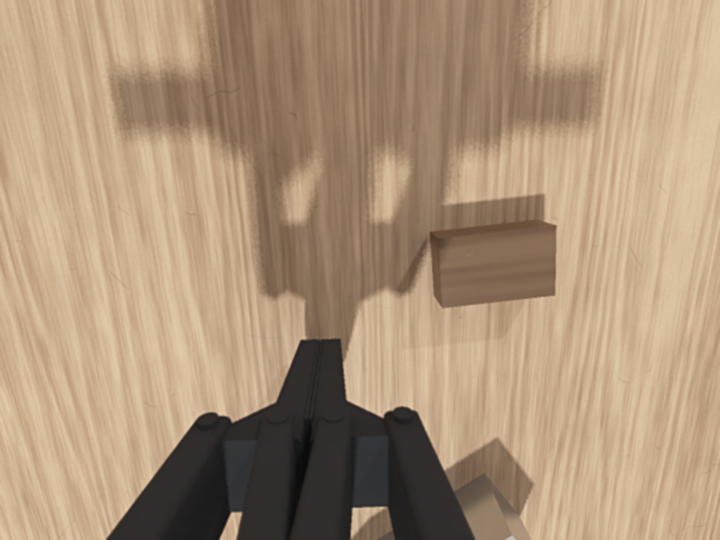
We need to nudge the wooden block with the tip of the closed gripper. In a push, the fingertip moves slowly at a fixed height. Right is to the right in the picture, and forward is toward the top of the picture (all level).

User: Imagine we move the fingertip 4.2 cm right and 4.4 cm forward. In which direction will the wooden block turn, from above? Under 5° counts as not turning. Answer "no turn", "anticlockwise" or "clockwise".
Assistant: clockwise

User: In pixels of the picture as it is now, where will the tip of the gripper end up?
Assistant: (453, 234)
